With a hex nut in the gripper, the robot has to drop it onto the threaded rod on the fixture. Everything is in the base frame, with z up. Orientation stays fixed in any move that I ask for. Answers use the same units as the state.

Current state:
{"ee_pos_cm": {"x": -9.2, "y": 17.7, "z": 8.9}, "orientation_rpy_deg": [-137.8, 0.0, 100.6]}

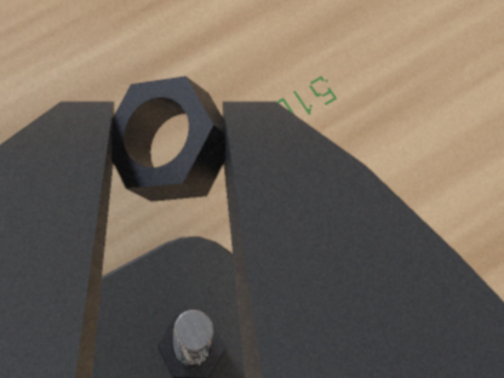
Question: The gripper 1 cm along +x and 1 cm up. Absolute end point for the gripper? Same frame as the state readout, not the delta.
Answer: {"x": -8.2, "y": 17.7, "z": 9.9}
